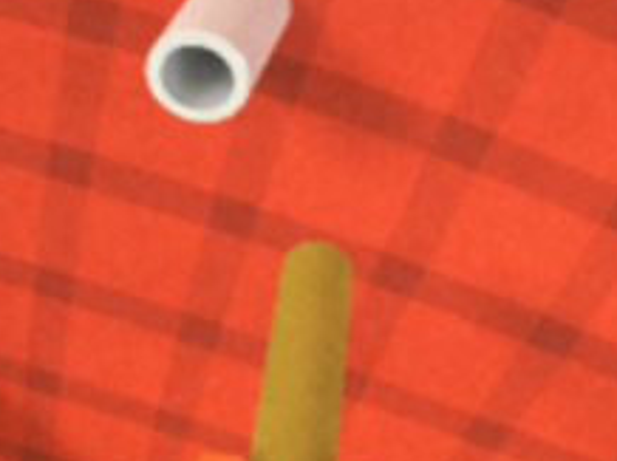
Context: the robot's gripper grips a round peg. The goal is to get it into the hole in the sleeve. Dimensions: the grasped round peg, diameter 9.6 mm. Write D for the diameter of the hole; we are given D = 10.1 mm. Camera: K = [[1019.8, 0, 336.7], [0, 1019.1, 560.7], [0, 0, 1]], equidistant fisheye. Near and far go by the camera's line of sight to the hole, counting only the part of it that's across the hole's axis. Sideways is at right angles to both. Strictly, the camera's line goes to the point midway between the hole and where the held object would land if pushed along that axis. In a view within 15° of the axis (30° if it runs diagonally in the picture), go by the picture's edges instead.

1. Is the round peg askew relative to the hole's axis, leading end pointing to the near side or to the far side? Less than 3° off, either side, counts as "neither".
Far side
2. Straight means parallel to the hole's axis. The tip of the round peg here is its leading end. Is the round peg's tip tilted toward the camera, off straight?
No.
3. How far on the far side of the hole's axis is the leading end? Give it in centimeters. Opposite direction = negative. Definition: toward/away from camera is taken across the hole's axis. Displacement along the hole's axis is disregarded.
1.64
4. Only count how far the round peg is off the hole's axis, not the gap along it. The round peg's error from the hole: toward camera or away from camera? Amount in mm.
Away from camera, 16.4 mm.
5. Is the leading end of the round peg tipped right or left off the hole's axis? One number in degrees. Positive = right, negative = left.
-5
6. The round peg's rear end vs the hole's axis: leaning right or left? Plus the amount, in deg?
Right, 5°
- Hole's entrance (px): (196, 78)
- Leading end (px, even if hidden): (317, 267)
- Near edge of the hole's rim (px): (208, 47)
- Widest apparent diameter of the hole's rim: 78 px
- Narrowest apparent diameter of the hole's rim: 64 px
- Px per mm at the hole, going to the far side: 6.4
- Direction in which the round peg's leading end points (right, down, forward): [0.06, -0.79, 0.61]
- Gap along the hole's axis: 0.69 cm
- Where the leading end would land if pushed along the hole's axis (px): (327, 237)
